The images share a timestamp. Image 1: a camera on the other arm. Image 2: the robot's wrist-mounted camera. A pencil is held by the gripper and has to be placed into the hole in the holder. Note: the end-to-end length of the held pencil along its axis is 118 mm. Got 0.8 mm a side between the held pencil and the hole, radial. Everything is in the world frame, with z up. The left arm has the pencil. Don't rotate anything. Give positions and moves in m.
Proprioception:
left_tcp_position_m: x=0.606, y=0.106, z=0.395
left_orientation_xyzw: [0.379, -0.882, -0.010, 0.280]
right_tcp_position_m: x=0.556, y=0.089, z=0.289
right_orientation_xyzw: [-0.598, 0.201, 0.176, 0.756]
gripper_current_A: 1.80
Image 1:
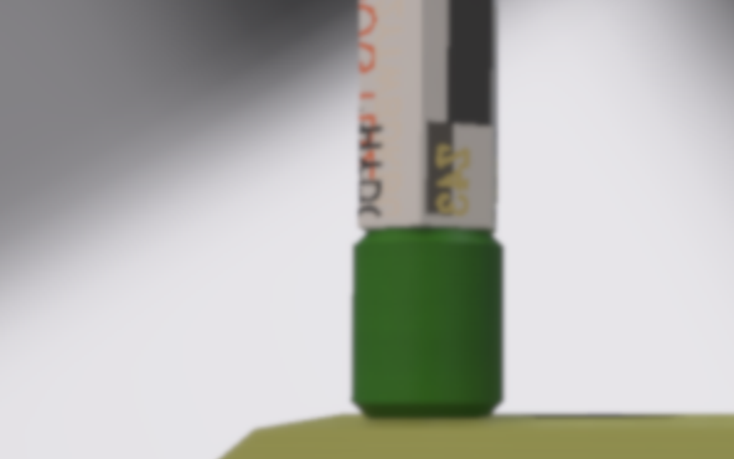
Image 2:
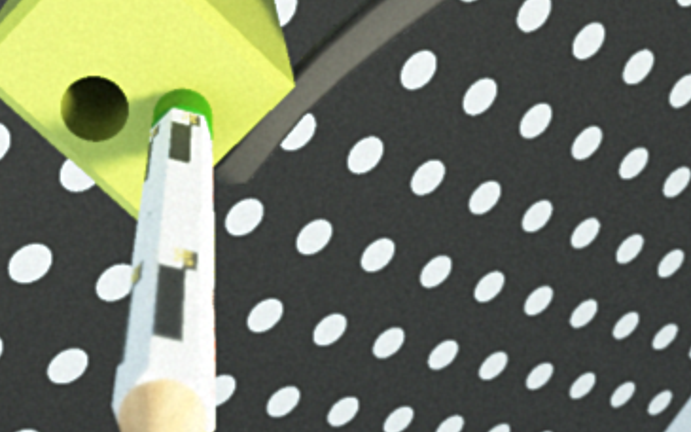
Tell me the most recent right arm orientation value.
[-0.598, 0.201, 0.176, 0.756]
